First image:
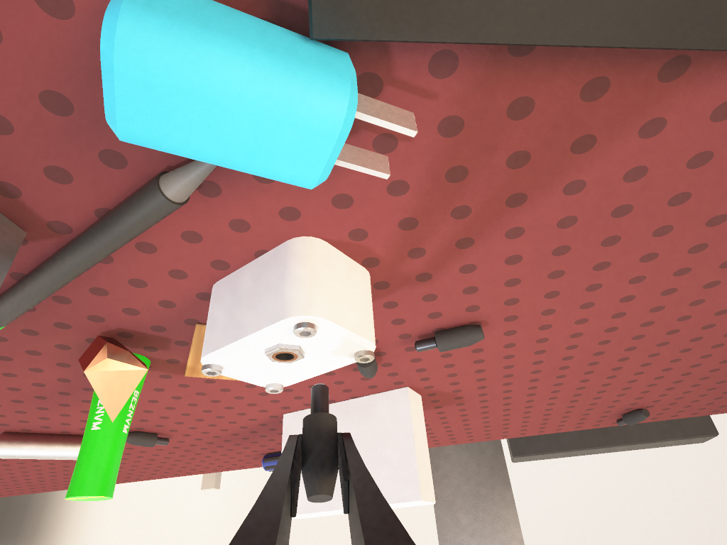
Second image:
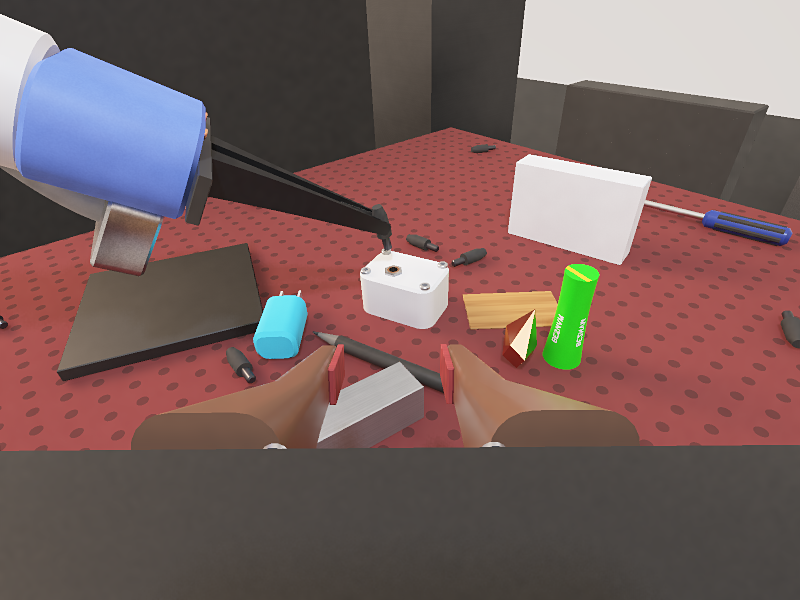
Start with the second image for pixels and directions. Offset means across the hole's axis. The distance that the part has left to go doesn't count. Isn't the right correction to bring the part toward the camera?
Yes

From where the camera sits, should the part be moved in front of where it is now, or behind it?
in front

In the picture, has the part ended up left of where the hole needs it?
Yes

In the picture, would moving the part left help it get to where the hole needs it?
No

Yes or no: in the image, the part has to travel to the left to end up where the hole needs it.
No

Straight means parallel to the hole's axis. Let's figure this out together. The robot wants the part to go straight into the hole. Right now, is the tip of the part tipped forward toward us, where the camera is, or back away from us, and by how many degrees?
Back away from us, 3 degrees.

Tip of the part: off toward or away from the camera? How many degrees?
Away, 3°

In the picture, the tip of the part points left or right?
right

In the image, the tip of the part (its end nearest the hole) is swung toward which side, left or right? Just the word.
right
